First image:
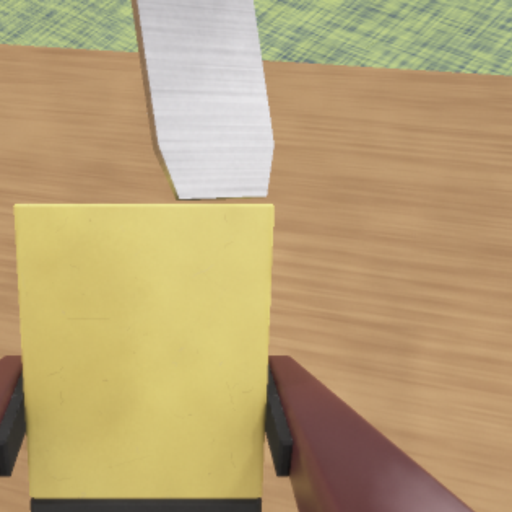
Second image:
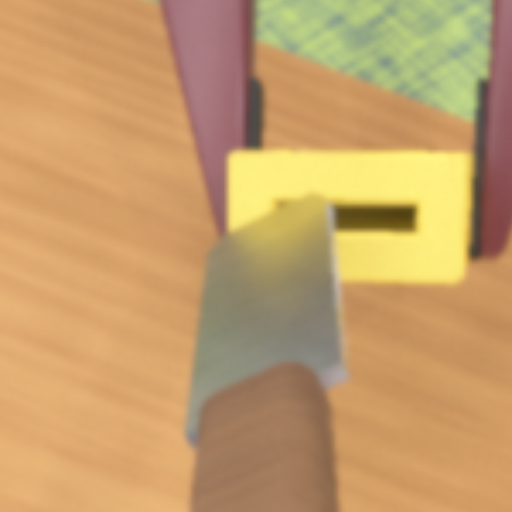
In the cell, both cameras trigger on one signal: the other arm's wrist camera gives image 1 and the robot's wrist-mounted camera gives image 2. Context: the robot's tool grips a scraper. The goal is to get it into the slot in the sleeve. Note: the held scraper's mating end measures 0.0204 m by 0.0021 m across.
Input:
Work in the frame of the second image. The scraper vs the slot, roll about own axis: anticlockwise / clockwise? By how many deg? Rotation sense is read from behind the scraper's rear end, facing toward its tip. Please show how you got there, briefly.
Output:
Across its tip, its midline runs from (225, 237) to (313, 194)
Matched to the slot, that would run from (220, 216) to (318, 215)
So it's rolled about 25° anticlockwise
Answer: Anticlockwise, 25 deg
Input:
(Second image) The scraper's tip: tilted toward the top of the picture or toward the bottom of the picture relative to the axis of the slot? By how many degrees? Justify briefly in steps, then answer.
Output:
Tip at (269, 215)
50 mm back along its center line: (267, 331)
If it were straight, that would be at (206, 233)
The difference has a component of 98.7 px toward the bottom of the picture
At about 8.09 px/mm, that's 98.7 / 8.09 = 12.2 mm
Its rear end leans asin(12.2 / 50) = 14° that way, so its tip points toward the top of the picture
Answer: Up, 14 deg
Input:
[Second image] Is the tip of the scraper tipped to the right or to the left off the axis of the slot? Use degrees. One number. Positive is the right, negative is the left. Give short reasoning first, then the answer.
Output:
Tip at (269, 215)
50 mm back along its center line: (267, 331)
If it were straight, that would be at (206, 233)
The difference has a component of 55.6 px to the right
At about 7.71 px/mm, that's 55.6 / 7.71 = 7.2 mm
Its rear end leans asin(7.2 / 50) = 8° that way, so its tip points to the left
Answer: -8
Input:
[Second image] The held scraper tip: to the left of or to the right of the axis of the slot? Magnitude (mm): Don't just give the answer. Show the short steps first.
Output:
Tip at (269, 215), slot at (345, 218)
Gap along the axis ≈ 0.8 mm
Pushed straight in, it lands at (270, 215)
Its miss has a component of 75.4 px to the left
Scale that way ≈ 6.26 px/mm
Offset = 75.4 / 6.26 = 12.0 mm
Answer: Left, 12.0 mm
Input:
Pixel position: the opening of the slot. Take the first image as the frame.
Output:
(145, 203)
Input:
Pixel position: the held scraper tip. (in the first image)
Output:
(222, 198)
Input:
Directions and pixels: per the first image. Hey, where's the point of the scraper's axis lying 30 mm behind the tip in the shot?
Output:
(194, 5)
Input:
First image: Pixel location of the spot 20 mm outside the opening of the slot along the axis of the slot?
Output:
(144, 63)
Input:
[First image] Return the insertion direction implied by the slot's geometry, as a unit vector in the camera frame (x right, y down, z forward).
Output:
[0.00, 0.96, 0.26]
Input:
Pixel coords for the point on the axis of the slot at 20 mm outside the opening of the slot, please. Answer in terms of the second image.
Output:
(330, 225)
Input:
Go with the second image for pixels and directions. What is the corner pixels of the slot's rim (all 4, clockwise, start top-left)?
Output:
(275, 203), (417, 205), (416, 233), (275, 231)
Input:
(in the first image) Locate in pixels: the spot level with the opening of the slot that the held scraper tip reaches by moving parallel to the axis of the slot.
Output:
(222, 203)
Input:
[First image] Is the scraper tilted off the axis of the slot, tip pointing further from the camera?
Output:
No
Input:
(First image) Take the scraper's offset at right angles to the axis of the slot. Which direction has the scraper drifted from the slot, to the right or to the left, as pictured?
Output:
It has drifted to the right.
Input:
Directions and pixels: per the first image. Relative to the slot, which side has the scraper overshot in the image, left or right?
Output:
Right
